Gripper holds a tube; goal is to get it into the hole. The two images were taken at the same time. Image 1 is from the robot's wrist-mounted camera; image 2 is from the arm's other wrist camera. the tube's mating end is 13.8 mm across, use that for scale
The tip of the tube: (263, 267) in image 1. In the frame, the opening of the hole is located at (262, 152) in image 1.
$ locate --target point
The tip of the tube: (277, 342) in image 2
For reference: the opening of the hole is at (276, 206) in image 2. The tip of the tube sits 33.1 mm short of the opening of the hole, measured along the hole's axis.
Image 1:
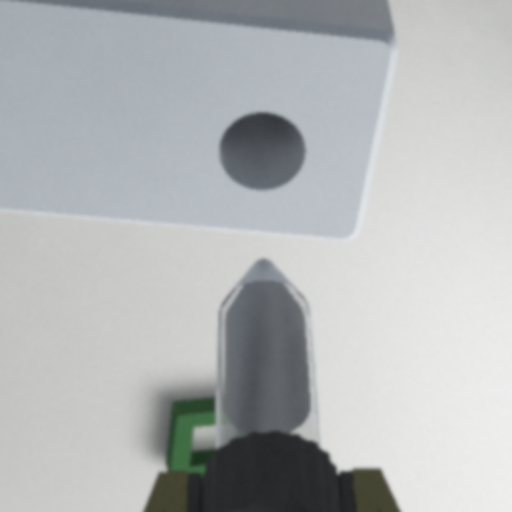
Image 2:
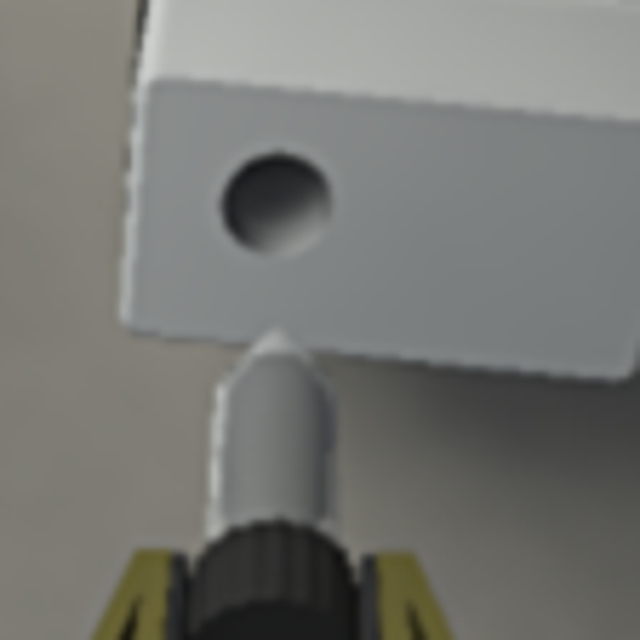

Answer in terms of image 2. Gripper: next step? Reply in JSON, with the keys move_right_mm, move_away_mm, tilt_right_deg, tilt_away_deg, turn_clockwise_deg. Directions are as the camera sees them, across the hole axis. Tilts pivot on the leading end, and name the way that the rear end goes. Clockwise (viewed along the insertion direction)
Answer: {"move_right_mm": -0.4, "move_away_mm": -0.1, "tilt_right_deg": 0, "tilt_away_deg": 0, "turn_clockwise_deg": 0}
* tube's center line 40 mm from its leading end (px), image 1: (269, 454)
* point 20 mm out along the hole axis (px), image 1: (264, 218)
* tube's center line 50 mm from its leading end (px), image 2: (272, 622)
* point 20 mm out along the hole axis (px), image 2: (275, 284)
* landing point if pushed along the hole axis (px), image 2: (279, 206)
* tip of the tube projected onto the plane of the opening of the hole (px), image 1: (259, 152)
